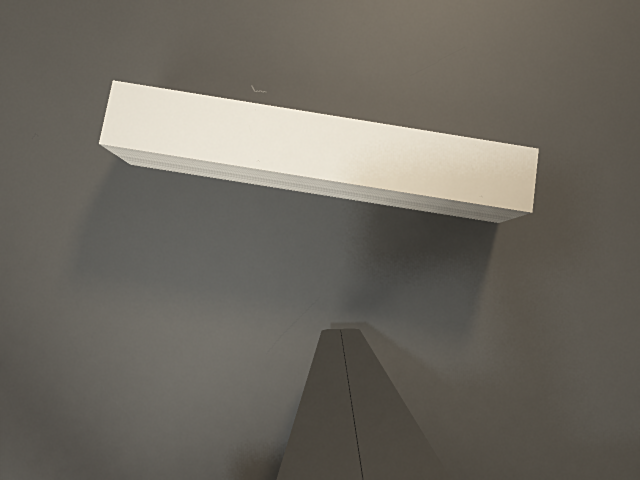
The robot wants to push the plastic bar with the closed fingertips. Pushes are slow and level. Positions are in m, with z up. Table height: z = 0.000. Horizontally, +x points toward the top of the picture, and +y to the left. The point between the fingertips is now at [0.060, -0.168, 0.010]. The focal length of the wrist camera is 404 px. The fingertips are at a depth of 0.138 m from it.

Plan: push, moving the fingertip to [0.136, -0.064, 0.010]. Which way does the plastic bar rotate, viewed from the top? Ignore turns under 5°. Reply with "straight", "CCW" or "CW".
straight
